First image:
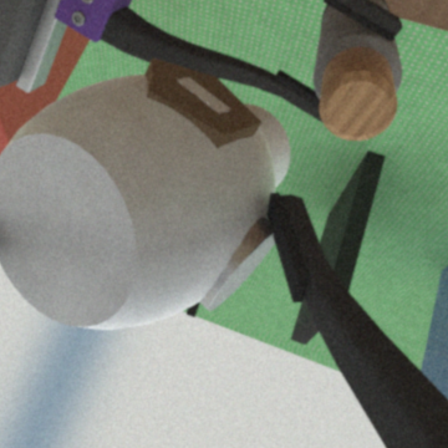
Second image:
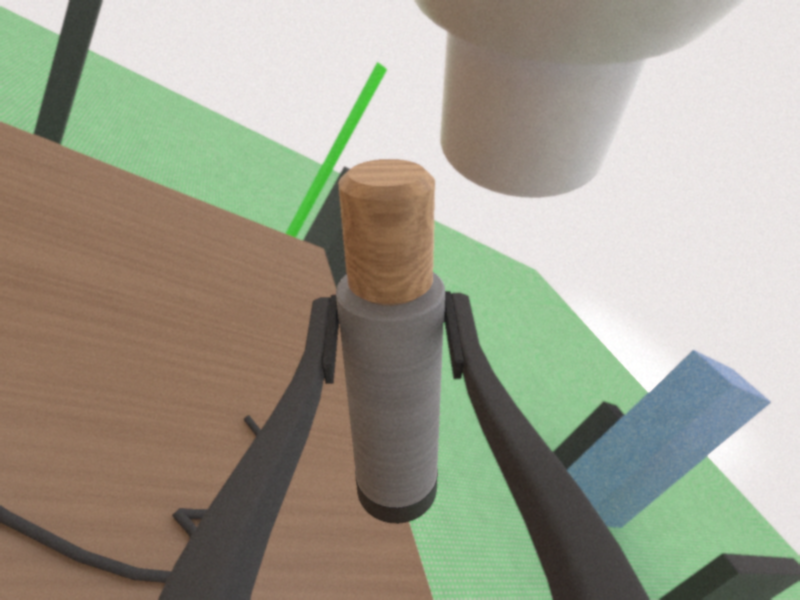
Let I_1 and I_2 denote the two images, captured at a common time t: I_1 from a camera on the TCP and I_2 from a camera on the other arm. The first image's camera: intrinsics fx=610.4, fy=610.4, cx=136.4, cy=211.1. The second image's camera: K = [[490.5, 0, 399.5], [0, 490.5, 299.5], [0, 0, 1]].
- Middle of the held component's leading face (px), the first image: [245, 151]
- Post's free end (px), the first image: [357, 109]
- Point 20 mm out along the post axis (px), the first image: [358, 139]
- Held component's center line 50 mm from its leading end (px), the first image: [134, 198]
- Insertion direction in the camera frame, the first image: [0.29, -0.49, 0.82]
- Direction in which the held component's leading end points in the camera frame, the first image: [0.58, -0.27, 0.77]
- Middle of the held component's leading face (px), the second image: [521, 141]
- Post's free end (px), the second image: [386, 171]
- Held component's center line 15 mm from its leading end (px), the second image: [544, 42]
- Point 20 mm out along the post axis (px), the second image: [383, 58]
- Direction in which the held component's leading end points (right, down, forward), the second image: [0.01, 0.56, 0.83]
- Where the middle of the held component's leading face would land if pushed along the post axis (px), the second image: [513, 209]
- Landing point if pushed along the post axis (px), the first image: [251, 134]

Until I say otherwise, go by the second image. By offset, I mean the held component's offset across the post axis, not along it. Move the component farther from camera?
Yes

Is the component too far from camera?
No

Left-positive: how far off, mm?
-23 mm

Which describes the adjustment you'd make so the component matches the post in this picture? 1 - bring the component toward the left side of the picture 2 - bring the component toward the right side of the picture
1

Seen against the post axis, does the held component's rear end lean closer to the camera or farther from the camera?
Closer

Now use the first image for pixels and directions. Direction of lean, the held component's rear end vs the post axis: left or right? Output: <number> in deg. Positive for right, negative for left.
-19

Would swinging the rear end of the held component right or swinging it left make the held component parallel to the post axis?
Right
